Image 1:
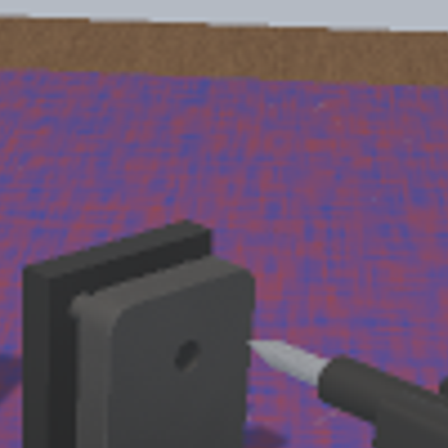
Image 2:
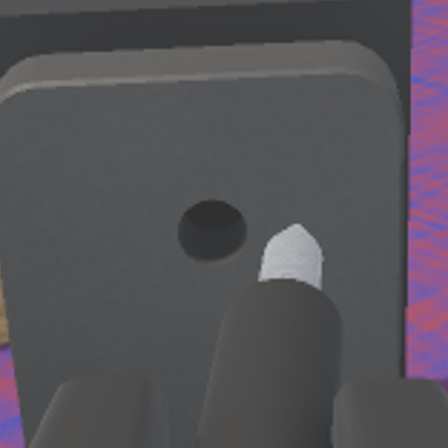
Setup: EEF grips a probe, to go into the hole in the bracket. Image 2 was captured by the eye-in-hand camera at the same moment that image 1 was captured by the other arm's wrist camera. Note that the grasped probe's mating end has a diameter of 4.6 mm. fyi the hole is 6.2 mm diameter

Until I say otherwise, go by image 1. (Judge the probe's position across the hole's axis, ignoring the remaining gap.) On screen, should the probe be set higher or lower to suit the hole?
lower
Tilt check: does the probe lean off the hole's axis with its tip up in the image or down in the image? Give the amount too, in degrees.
0 degrees
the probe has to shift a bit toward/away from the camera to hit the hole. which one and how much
toward, 4.3 mm
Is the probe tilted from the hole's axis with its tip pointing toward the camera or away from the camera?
Away
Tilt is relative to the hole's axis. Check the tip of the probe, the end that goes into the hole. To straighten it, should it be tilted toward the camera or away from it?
Toward the camera
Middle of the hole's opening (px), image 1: [188, 356]
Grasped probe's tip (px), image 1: [249, 342]
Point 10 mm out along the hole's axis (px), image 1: [227, 375]
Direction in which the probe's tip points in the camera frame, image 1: [-0.55, -0.36, 0.76]
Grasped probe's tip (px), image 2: [297, 227]
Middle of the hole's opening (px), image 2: [212, 233]
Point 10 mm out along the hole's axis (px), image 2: [211, 282]
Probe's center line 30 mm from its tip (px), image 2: [275, 387]
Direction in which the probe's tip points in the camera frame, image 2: [0.08, -0.51, 0.85]
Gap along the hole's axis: 7.9 mm
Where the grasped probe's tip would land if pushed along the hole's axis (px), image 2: [294, 191]
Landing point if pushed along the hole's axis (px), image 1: [218, 328]
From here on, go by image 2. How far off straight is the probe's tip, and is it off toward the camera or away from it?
3°, away from the camera
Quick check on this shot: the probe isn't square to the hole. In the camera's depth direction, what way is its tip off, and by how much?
Away from the camera, 3°
